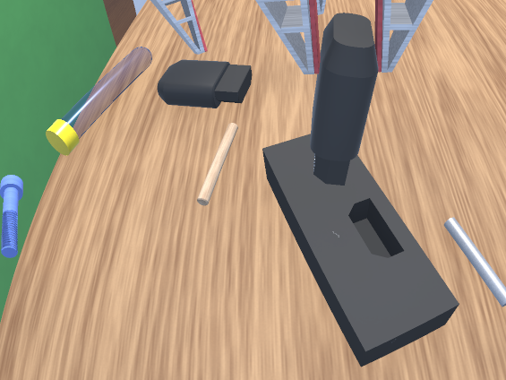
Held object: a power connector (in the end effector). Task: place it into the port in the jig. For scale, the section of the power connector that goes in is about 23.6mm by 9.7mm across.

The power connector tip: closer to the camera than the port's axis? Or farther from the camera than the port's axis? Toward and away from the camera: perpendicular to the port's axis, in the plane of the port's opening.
farther

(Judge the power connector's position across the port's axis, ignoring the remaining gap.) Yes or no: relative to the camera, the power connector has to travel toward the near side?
Yes

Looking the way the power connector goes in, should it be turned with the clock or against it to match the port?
Against it

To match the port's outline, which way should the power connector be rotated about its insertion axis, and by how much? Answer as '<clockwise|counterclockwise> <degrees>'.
counterclockwise 25

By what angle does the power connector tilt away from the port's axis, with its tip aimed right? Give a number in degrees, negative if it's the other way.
-6

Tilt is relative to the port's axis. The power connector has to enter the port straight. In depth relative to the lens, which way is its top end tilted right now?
Away from the lens

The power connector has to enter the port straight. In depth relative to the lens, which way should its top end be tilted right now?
Toward the lens

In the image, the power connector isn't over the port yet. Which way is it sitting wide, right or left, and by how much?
Left, 16.5 mm
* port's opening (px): (373, 228)
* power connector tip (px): (329, 158)
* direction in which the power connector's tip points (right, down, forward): [-0.16, 0.72, 0.67]
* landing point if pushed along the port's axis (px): (328, 189)
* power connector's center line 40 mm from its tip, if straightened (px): (331, 54)
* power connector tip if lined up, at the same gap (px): (378, 199)
